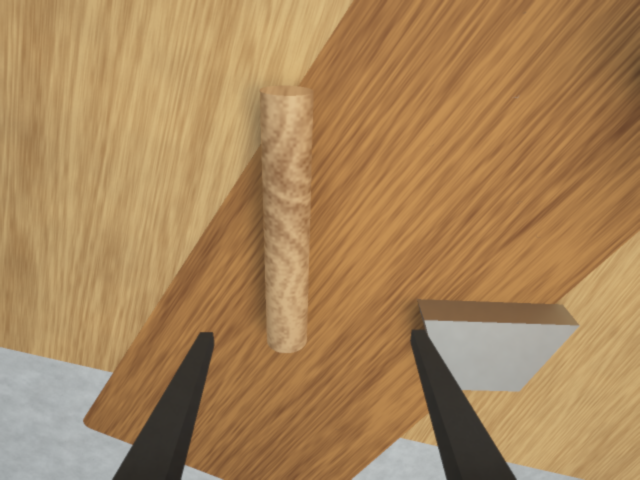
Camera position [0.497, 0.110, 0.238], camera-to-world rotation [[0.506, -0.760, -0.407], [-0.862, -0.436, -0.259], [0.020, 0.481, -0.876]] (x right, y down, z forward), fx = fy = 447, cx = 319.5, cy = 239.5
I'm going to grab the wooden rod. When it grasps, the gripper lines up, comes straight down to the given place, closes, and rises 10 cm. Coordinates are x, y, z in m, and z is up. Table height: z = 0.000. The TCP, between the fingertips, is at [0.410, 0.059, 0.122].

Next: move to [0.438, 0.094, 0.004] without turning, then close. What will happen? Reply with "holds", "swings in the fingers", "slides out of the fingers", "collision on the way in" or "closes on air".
holds

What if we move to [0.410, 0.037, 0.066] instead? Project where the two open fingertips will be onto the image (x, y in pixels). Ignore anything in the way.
[281, 272] and [425, 271]

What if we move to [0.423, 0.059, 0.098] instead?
[240, 270] and [418, 268]

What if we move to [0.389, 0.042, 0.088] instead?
[247, 332] and [399, 330]
